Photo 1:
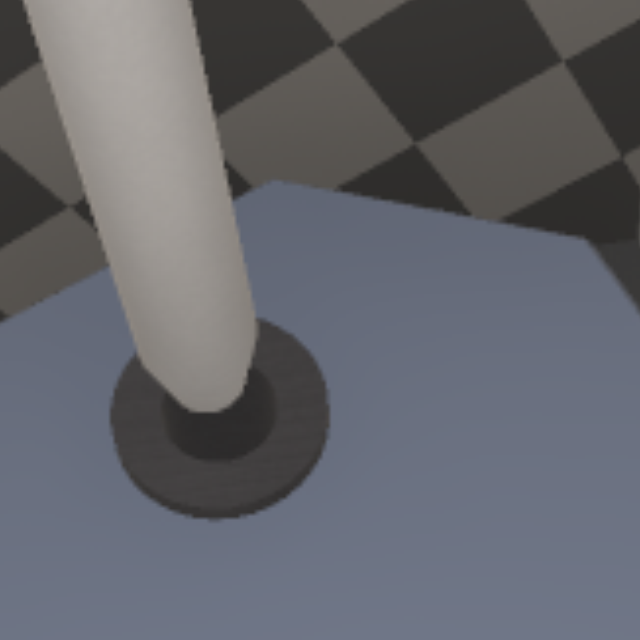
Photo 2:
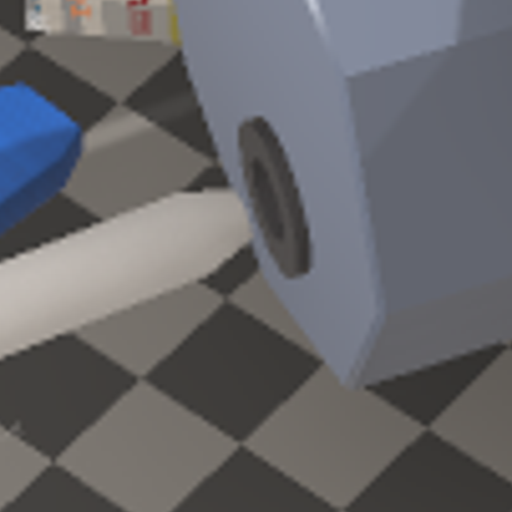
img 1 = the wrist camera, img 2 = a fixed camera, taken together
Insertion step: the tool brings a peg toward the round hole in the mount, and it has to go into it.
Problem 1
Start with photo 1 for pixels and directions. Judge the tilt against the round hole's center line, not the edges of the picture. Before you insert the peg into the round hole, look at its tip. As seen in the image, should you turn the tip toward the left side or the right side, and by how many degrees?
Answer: The left side, 4 degrees

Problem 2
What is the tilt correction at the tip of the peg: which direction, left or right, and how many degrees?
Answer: Left, 4°

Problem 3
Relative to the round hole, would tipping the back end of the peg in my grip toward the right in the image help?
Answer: Yes

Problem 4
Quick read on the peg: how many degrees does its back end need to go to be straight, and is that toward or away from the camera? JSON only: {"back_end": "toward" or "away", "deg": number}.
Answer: {"back_end": "toward", "deg": 3}

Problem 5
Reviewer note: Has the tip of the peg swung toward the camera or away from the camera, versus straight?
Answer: The tip has swung 3° toward the camera.

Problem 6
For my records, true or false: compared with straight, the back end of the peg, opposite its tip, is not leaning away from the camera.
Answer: False
